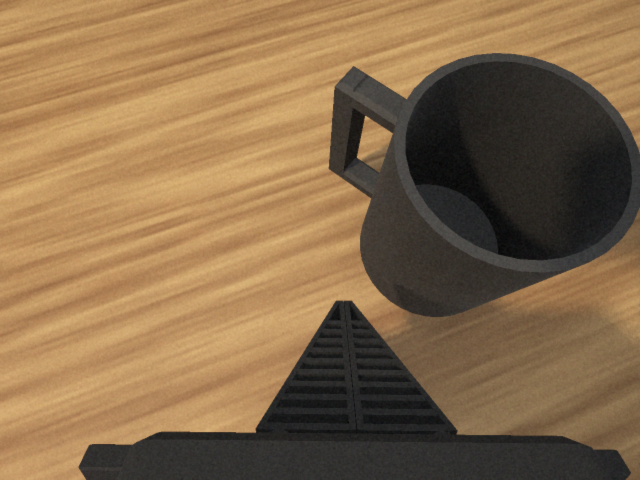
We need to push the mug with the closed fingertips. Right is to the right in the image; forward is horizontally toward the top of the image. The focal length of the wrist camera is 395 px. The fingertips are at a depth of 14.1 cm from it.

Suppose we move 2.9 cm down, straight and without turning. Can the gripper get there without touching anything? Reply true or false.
true
